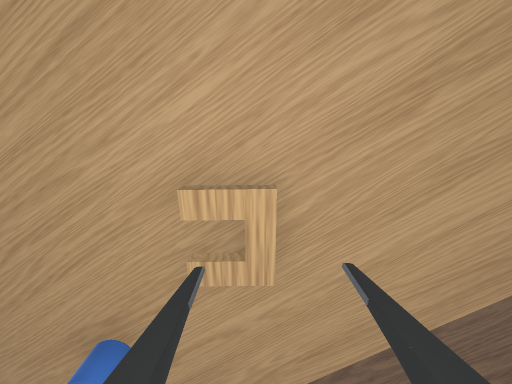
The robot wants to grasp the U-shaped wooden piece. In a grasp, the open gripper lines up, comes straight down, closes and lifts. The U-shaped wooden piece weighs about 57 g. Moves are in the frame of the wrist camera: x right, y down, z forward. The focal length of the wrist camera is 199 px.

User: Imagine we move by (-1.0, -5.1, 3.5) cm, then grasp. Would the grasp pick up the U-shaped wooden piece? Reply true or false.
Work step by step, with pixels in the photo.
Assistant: Open fingertips: (203, 197) and (314, 193)
Their height above the table: 1.2 cm
Way in: a finger hits the U-shaped wooden piece at (202, 199).
Answer: false
